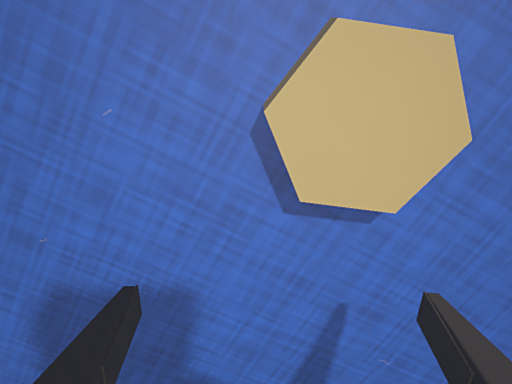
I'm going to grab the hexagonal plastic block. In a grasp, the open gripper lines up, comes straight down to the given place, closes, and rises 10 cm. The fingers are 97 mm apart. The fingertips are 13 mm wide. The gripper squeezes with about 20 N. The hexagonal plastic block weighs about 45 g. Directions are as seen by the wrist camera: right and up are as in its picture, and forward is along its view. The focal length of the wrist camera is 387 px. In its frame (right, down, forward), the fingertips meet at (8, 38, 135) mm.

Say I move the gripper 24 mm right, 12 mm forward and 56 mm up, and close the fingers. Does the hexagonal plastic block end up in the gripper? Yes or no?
Yes

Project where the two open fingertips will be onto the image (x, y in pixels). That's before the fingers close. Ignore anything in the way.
(214, 143) and (469, 149)
